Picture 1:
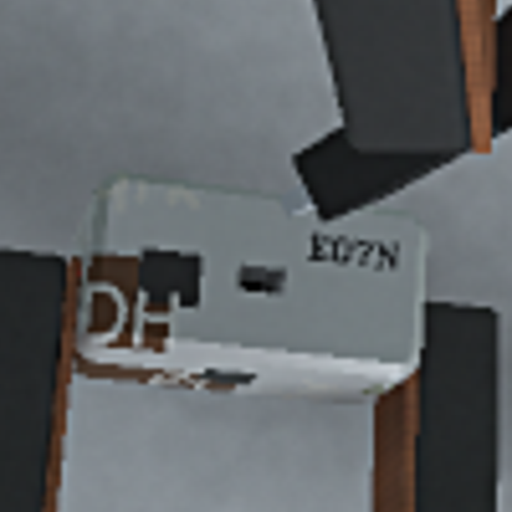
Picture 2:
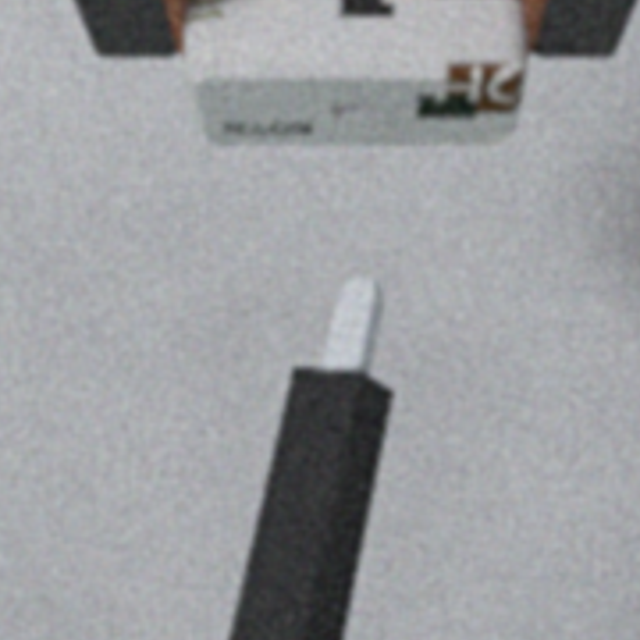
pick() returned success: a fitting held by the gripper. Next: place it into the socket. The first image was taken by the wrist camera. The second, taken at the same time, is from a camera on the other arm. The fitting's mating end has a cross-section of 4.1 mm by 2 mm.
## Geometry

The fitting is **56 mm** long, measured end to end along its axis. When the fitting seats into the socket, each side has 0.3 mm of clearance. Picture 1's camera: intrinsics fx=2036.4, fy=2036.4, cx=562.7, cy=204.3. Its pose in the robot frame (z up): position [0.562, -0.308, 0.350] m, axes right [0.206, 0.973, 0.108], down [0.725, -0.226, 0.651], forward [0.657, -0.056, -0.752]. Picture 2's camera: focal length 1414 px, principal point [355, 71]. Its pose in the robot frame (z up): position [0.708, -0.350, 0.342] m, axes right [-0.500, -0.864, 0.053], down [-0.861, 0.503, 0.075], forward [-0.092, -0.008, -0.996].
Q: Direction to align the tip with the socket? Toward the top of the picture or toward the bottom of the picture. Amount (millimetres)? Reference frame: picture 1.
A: Down, 3 mm
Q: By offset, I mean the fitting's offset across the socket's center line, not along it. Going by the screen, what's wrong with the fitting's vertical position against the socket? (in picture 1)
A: It's high
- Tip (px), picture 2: [365, 281]
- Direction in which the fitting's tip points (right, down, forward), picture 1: [-0.53, 0.25, 0.81]
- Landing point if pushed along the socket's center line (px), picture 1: [255, 250]
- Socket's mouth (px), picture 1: [262, 279]
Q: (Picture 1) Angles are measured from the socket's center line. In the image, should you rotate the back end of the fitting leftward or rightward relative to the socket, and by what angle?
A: Leftward, 12°
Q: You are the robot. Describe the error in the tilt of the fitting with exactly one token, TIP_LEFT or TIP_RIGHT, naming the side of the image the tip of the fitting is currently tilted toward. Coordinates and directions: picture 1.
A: TIP_LEFT
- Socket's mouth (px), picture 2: [356, 111]
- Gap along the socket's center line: 17 mm
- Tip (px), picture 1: [294, 204]
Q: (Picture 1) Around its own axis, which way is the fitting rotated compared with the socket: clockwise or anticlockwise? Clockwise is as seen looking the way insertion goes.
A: Anticlockwise
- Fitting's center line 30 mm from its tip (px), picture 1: [458, 107]
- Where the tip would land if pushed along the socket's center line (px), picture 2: [365, 123]
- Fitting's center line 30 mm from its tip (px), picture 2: [293, 608]
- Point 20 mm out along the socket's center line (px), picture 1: [310, 226]
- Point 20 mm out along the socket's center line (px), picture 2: [356, 304]
